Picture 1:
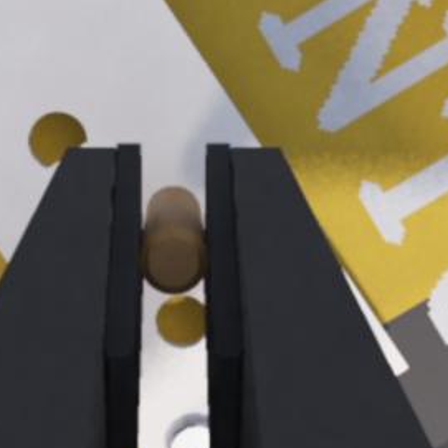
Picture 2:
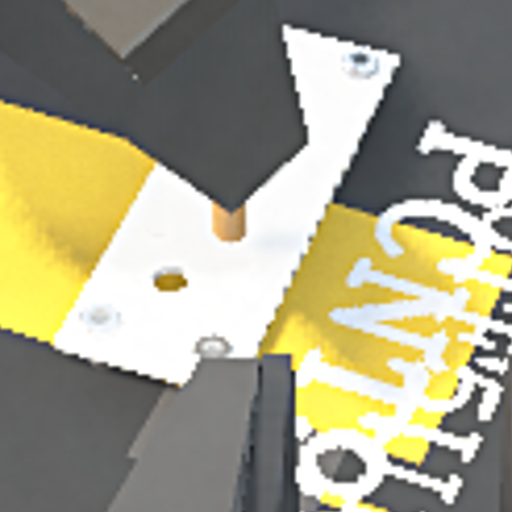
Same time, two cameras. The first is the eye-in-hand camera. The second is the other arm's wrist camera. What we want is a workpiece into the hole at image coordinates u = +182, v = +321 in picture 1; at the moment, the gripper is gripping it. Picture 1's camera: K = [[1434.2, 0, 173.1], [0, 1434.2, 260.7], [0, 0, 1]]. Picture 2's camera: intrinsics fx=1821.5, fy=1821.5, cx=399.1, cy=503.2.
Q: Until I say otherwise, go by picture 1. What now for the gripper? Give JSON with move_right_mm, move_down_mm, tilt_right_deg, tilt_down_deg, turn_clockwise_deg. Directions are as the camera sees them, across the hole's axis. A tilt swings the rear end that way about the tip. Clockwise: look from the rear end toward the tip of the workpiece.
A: {"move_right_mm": 1.0, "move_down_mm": 12.7, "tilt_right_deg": 0, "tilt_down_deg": 1, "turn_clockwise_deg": 0}
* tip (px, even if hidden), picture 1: (173, 211)
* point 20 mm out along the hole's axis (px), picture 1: (182, 365)
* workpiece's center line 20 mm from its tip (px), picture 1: (173, 238)
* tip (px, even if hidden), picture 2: (230, 233)
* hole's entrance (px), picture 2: (170, 279)
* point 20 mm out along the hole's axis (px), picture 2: (163, 191)
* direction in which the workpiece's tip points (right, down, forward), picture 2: [-0.06, 0.58, 0.81]
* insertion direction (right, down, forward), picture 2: [-0.05, 0.58, 0.81]
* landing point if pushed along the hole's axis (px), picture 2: (230, 242)
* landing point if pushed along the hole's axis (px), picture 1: (173, 209)
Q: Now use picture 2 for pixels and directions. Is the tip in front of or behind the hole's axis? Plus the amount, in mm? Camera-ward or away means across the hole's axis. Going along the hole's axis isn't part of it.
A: 7.5 mm behind
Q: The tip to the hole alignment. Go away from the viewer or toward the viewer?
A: toward
